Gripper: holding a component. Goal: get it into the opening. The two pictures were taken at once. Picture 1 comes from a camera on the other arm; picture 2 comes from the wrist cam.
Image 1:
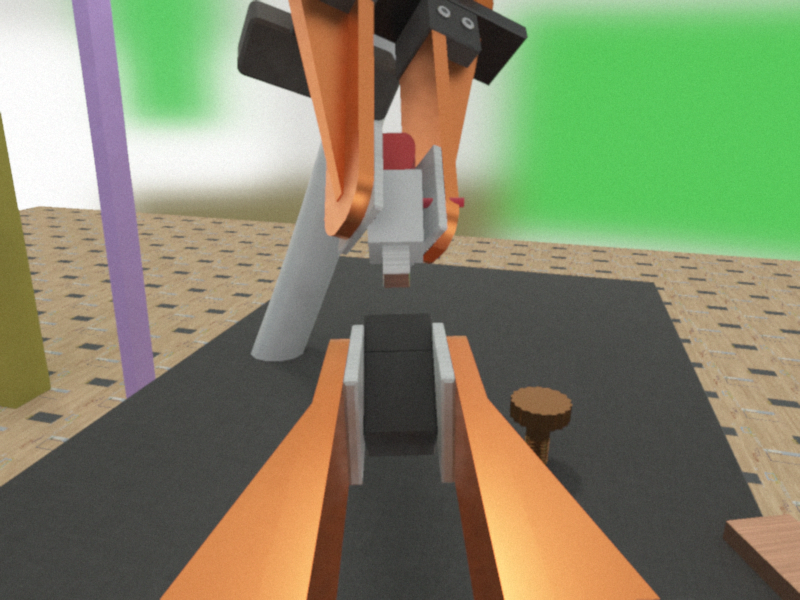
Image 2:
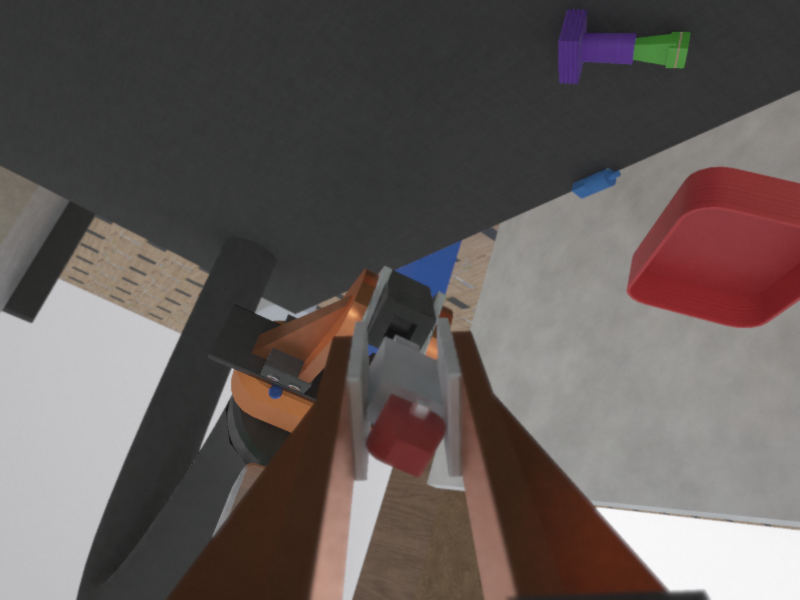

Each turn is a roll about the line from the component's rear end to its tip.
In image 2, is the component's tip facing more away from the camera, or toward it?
Away
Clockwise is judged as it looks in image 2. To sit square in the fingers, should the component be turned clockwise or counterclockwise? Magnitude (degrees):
29° counterclockwise
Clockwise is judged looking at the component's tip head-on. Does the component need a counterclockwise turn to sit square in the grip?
No
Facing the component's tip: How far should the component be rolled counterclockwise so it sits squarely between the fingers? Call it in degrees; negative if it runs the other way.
-29
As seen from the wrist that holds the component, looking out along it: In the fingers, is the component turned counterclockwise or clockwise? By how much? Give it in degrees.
29° clockwise
